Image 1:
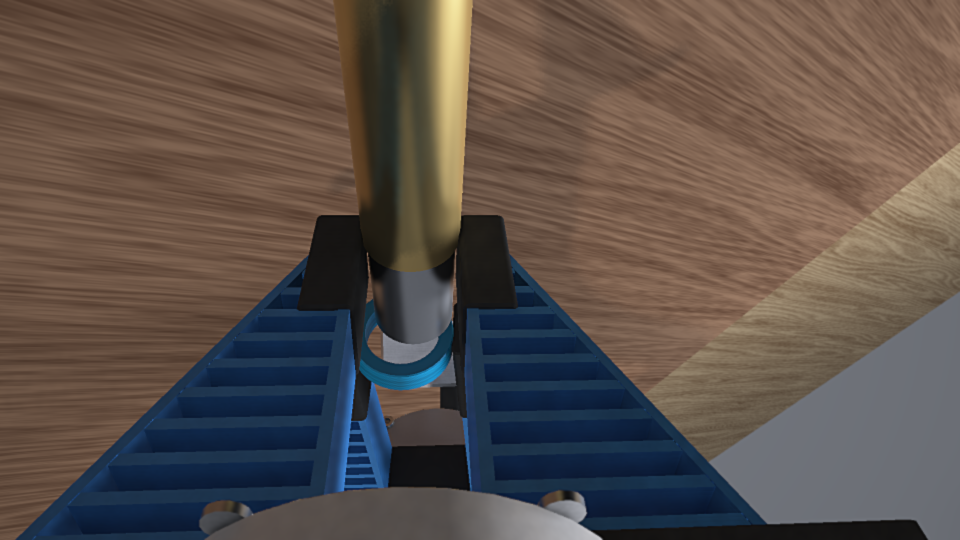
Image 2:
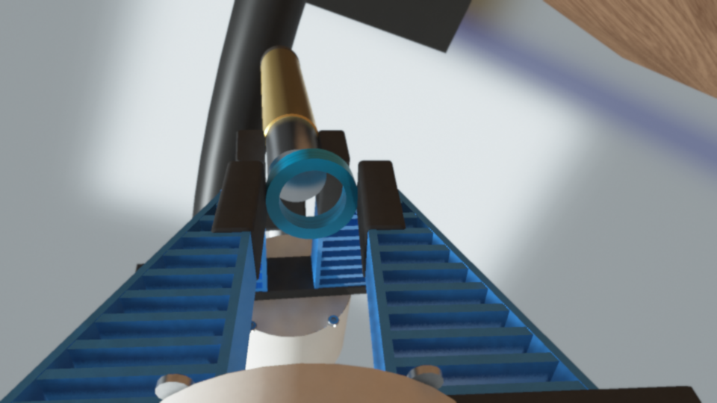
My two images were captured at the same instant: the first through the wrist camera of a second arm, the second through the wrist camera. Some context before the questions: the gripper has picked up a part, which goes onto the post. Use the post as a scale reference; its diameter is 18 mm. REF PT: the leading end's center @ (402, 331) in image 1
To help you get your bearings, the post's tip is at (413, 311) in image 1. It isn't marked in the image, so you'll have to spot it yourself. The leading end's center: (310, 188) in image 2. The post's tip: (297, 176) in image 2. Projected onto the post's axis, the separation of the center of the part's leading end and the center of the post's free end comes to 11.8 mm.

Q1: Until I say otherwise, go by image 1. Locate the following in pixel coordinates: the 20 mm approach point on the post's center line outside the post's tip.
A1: (415, 354)
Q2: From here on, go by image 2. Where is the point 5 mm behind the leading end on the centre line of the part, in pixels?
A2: (312, 197)
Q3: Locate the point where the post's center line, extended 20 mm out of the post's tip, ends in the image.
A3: (302, 209)
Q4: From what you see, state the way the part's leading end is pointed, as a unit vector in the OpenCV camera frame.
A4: [-0.17, -0.50, 0.85]
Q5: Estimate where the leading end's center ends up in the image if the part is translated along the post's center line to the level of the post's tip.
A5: (307, 170)
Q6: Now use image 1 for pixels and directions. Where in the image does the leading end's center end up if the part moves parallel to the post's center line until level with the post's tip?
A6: (400, 304)
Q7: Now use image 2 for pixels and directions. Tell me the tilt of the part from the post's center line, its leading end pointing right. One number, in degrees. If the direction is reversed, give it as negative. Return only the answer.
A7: 0
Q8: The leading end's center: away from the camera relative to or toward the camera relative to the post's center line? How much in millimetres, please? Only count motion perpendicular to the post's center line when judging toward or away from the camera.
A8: 1.5 mm toward
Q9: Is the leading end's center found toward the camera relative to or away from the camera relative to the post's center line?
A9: toward
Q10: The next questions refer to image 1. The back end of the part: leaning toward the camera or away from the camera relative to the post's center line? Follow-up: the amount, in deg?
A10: 0°
